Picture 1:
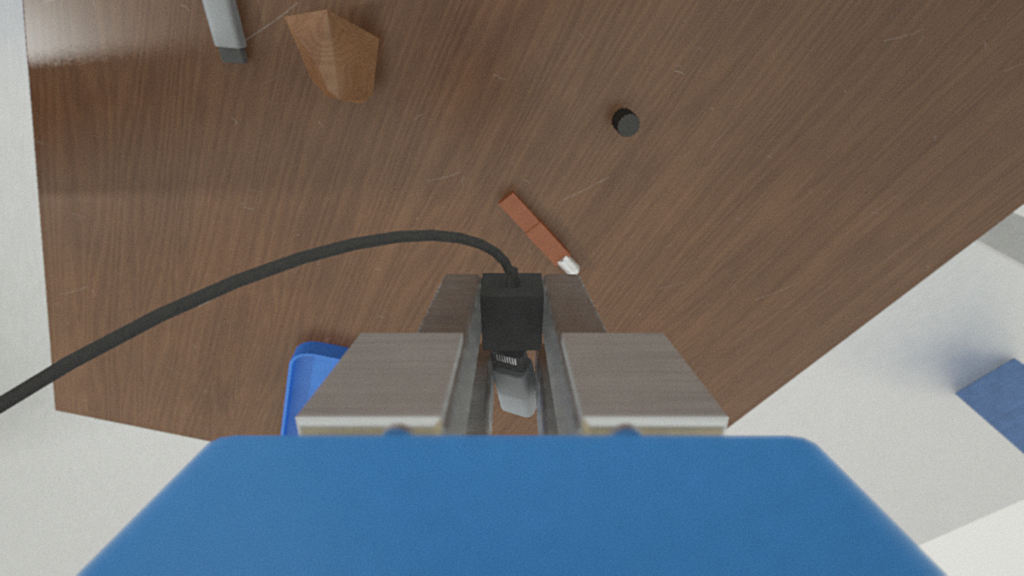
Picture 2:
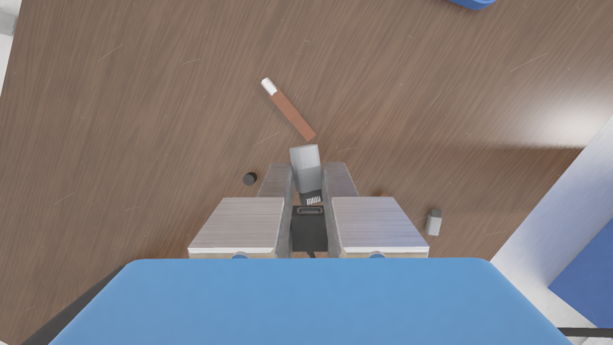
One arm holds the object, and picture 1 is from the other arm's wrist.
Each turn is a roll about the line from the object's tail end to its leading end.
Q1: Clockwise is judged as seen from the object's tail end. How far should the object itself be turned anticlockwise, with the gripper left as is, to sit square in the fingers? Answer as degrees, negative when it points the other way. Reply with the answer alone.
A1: -25

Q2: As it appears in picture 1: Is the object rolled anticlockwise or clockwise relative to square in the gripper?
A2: Clockwise

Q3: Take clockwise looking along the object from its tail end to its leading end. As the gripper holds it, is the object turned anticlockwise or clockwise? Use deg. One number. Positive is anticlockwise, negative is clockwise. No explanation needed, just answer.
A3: 25
